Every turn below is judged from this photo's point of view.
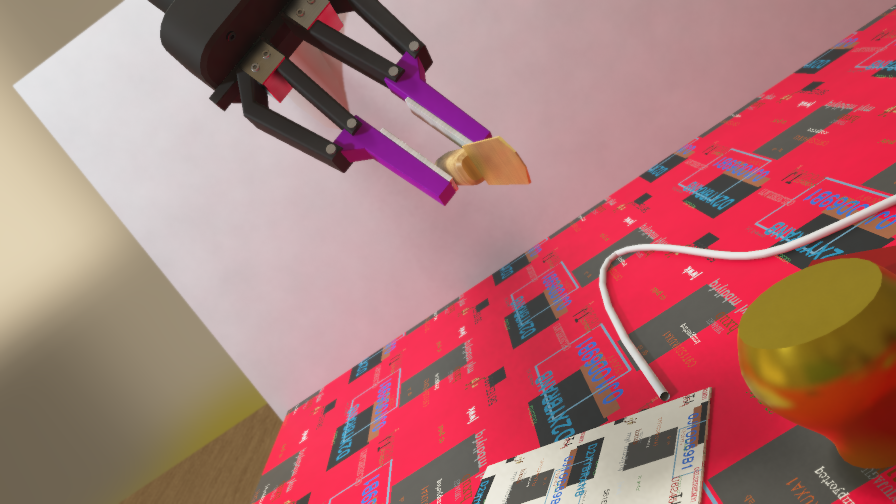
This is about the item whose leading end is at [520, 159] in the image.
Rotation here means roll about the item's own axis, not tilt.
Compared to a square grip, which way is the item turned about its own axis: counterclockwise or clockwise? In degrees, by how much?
clockwise, 15°

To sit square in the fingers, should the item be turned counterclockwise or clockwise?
counterclockwise
